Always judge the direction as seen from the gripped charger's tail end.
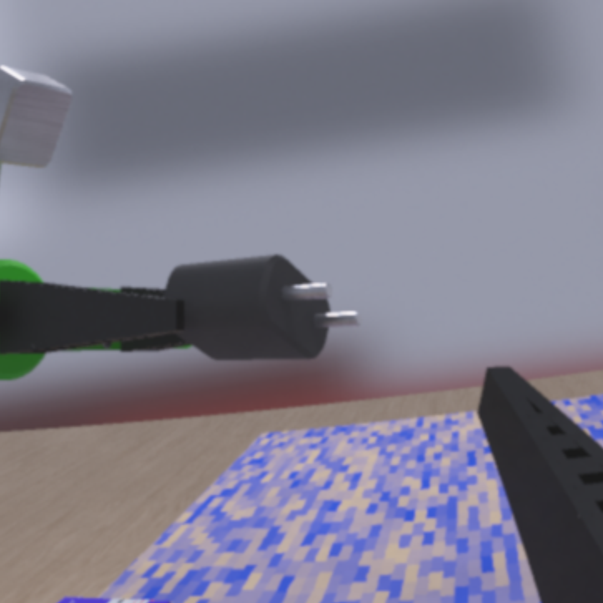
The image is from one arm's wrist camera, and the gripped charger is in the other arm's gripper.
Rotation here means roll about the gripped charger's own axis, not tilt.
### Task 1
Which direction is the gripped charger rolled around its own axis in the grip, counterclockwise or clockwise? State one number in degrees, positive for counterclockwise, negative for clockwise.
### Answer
25.0

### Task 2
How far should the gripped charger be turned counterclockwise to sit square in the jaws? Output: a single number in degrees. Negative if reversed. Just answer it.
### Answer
-25.0

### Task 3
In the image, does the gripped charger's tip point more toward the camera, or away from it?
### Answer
Toward
